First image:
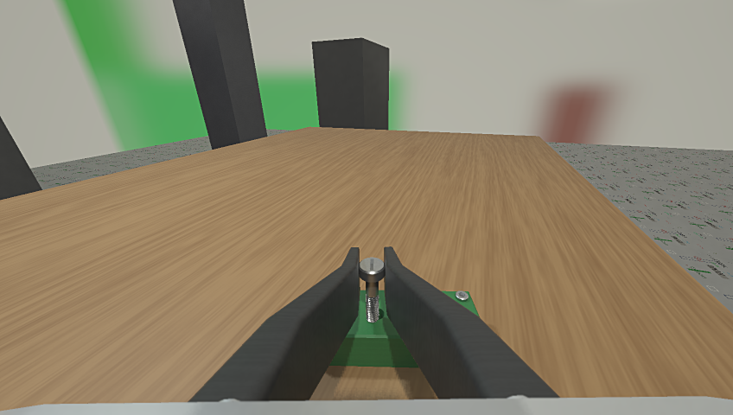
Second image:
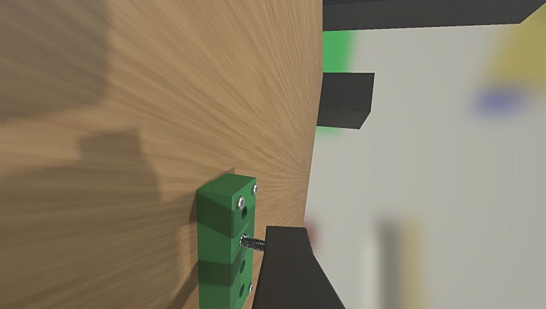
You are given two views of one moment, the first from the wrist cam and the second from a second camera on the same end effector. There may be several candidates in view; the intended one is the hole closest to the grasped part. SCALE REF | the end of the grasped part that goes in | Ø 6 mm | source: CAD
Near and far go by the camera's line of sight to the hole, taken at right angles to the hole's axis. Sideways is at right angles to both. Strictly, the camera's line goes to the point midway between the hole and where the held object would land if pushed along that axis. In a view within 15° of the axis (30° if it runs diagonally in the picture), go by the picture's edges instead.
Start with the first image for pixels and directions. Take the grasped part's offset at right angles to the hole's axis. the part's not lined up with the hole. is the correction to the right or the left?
to the right
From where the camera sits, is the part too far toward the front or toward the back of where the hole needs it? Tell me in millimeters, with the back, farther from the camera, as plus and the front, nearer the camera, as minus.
-2.8 mm
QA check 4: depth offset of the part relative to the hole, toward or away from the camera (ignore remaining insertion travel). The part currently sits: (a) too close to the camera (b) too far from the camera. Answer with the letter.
a
